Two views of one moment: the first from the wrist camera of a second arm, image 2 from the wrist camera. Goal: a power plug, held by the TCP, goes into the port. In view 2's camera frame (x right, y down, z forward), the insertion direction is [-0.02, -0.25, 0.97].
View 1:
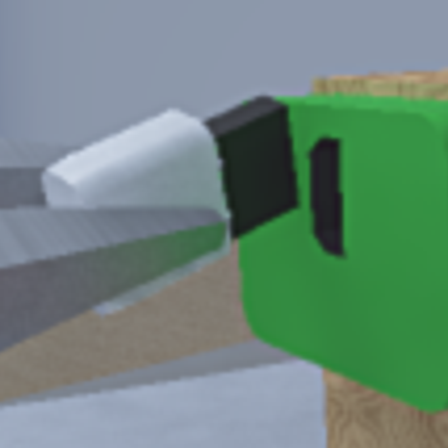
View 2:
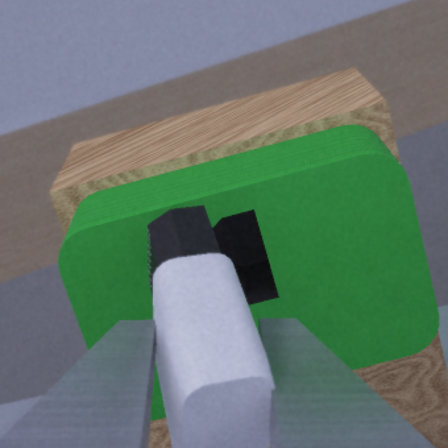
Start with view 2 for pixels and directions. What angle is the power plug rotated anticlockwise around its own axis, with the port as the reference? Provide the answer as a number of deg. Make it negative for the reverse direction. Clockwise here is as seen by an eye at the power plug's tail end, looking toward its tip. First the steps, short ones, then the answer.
Across its tip, its midline runs from (148, 252) to (202, 245)
Matched to the port, that would run from (149, 258) to (202, 239)
So it's rolled about 15° clockwise
Answer: -15

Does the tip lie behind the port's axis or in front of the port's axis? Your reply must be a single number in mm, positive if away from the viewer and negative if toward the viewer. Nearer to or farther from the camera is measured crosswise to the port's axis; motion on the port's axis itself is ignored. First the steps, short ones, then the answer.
View 2: tip at (175, 248), port at (240, 261)
View 1: tip at (275, 146), port at (325, 195)
Let g be the gap along the axis, d the offset away from view 2's camera, and s the offset to the right in view 2
s ≈ -13.9 mm
In view 2 it looks -4.0 mm out along the axis: 0.47 g + 0.88 d + 0.08 s = -4.0
In view 1 it looks 8.5 mm out along the axis: 0.87 g + 0.19 d - 0.45 s = 8.5
Solving: g = 3.7 mm, d = -5.3 mm
Answer: -5.3

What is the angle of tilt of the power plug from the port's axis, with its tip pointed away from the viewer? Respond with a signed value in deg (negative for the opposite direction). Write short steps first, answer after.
If it were straight, the power plug would be seen about 27° from end-on
It's seen about 42° from end-on
Its tail end leans 42 - 27 = 15° away from the viewer, so its tip points toward the viewer
Answer: -15

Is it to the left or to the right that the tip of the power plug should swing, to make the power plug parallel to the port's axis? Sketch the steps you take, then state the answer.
Tip at (175, 248)
30 mm back along its center line: (206, 360)
If it were straight, that would be at (170, 330)
The difference has a component of 34.3 px to the right
At about 5.76 px/mm, that's 34.3 / 5.76 = 6.0 mm
Its tail end leans asin(6.0 / 30) = 12° that way, so its tip points to the left
Answer: right
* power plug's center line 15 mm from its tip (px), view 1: (213, 176)
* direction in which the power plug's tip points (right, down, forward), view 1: [0.71, -0.38, 0.60]
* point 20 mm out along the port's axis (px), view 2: (246, 311)
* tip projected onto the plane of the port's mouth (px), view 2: (176, 240)
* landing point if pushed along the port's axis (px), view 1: (293, 145)
